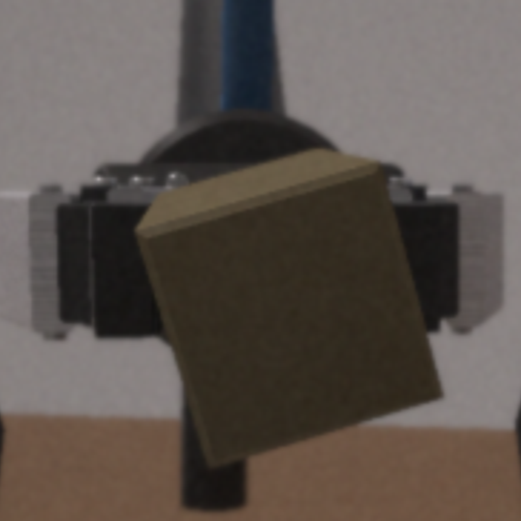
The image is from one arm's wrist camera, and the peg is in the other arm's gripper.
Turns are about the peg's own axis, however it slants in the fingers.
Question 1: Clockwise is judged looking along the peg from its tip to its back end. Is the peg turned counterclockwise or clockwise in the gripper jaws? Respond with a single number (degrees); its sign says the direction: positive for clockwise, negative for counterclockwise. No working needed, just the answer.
-16
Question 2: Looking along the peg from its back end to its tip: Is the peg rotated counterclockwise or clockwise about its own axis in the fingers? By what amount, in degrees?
clockwise, 16°
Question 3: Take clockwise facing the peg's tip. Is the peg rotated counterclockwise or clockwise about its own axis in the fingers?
counterclockwise
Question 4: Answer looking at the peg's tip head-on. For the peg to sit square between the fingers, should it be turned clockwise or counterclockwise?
clockwise
